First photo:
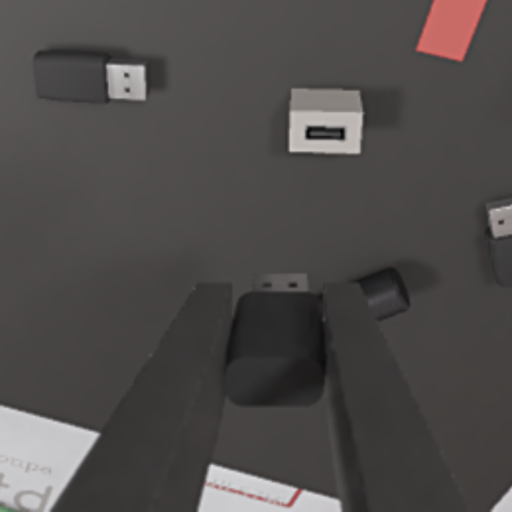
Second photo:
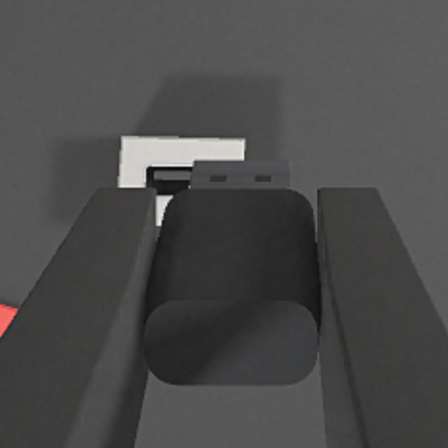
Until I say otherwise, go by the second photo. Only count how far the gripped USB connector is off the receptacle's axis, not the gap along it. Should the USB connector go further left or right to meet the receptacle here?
left
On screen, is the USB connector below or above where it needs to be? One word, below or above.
above
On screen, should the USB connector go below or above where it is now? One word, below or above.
below
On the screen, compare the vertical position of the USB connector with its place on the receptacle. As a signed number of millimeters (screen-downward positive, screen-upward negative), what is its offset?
-2 mm
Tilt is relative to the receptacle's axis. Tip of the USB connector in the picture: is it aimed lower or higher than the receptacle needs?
higher
